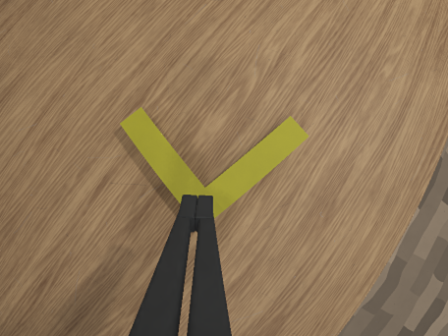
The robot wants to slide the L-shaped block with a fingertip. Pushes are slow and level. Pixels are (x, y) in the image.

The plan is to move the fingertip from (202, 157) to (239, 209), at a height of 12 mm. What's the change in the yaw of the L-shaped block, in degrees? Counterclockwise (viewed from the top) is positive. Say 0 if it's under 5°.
0
